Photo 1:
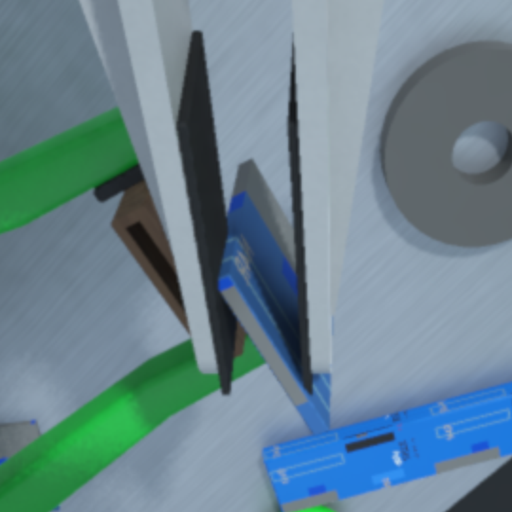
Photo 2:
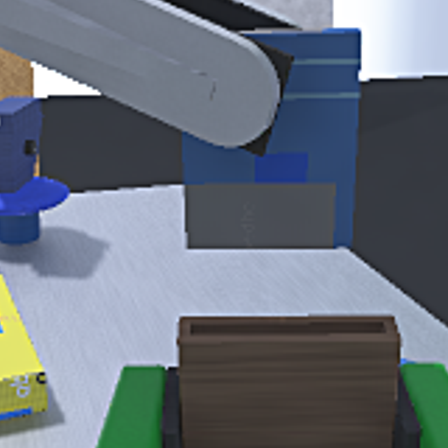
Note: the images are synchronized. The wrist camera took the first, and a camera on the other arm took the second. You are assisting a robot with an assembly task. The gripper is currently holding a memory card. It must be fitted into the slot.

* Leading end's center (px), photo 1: (288, 233)
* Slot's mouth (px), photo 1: (179, 291)
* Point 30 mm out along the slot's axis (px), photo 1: (146, 413)
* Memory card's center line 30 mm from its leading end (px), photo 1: (275, 351)
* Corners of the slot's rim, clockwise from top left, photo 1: (125, 228), (139, 220), (229, 350), (216, 356)
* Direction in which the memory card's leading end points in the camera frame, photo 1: [0.01, -0.61, 0.79]
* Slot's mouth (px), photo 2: (287, 328)
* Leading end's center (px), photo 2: (268, 246)
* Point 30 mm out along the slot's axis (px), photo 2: (290, 101)
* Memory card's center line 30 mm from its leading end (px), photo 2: (269, 46)
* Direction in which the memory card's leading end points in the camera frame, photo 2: [0.03, 0.92, 0.39]
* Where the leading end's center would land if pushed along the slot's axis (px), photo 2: (268, 253)
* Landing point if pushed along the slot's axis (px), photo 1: (288, 229)

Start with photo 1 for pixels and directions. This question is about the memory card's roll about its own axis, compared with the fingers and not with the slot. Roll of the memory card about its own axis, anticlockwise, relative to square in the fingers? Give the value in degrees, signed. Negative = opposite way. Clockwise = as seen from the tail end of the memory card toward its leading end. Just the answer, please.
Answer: +26.3

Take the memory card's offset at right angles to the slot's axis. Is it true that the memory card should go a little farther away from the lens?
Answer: Yes

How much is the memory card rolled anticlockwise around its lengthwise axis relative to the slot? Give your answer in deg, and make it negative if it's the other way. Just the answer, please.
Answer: -0.9

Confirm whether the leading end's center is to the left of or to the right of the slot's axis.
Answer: Right

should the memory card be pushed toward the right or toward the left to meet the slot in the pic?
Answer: toward the left
